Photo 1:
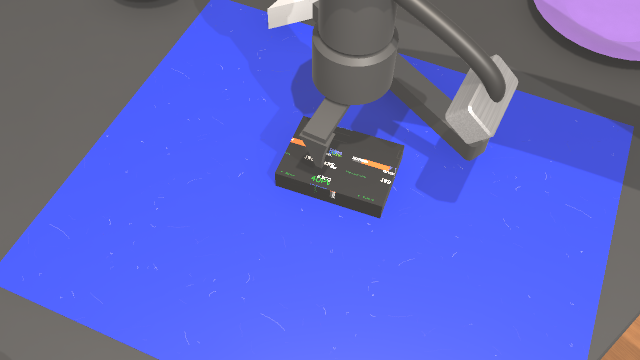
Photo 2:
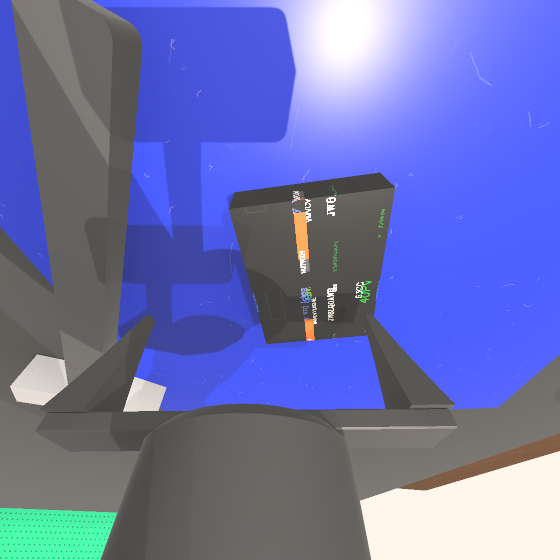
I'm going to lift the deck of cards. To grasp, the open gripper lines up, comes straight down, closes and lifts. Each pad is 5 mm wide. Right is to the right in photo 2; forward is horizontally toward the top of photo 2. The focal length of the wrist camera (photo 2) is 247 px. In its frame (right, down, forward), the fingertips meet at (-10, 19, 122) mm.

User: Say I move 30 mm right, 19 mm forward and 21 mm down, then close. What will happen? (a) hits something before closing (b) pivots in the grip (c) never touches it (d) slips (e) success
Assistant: e

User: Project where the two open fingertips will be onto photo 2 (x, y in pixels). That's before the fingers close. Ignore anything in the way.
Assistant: (216, 262) and (419, 260)

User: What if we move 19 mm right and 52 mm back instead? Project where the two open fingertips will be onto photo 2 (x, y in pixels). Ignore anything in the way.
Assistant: (210, 373) and (375, 371)

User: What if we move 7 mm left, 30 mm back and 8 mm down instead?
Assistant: (163, 341) and (336, 340)

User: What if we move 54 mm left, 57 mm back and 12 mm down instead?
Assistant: (107, 360) and (261, 359)

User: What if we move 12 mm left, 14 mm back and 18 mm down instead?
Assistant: (153, 310) and (330, 309)

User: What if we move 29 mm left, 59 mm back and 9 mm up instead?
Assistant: (132, 393) and (300, 391)

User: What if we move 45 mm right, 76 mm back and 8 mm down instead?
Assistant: (255, 379) and (399, 377)
